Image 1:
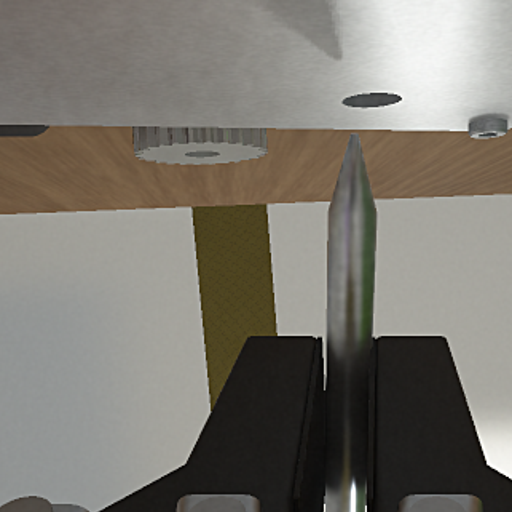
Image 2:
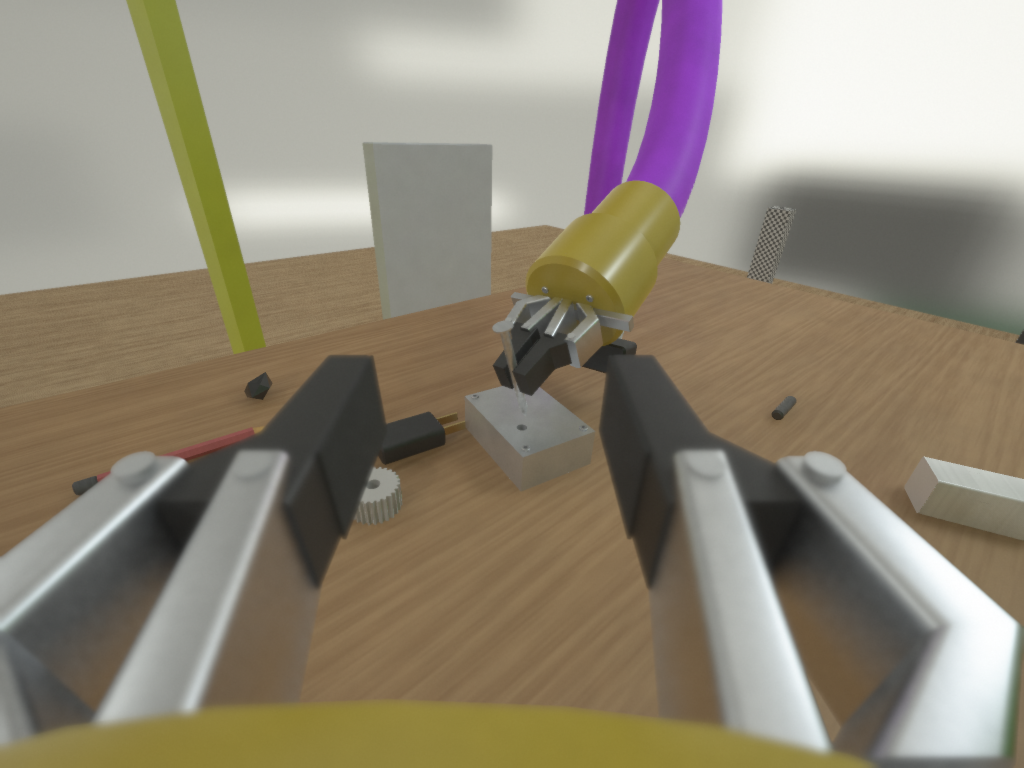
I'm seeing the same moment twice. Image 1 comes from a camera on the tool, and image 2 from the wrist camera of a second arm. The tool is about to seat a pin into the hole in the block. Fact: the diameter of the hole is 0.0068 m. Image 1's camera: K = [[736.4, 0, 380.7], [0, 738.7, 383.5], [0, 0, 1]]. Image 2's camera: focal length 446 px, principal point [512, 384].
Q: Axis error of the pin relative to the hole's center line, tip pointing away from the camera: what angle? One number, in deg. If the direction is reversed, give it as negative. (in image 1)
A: -15
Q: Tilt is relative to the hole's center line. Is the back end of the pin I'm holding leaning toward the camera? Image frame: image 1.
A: No.
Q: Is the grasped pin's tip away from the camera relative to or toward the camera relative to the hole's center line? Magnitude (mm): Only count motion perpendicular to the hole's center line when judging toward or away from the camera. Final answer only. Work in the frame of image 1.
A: toward, 6.4 mm
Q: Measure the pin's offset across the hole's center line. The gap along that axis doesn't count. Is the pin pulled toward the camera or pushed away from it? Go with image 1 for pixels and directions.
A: pulled
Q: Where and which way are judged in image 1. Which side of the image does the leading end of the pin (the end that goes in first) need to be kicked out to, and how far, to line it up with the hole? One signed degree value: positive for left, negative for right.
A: 5°
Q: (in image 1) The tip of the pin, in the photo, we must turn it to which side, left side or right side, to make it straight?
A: left
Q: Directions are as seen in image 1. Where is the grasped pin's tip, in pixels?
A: [354, 134]
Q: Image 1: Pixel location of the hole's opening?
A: [371, 100]
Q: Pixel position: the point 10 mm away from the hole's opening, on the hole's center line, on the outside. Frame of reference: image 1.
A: [377, 192]
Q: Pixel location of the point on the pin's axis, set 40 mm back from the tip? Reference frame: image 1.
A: [346, 468]
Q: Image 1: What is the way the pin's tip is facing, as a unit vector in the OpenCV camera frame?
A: [0.04, -0.92, -0.40]
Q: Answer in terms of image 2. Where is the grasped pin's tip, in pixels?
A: [525, 416]
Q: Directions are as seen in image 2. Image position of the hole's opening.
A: [521, 427]
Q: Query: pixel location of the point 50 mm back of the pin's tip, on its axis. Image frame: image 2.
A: [509, 353]
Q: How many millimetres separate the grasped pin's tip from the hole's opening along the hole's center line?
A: 4.7 mm
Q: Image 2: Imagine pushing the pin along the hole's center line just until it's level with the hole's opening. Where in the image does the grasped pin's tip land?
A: [525, 421]
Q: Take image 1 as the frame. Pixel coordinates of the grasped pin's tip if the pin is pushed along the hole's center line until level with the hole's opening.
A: [351, 86]
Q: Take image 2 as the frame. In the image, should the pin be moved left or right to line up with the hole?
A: Left
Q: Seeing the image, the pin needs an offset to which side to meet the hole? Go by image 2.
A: The left
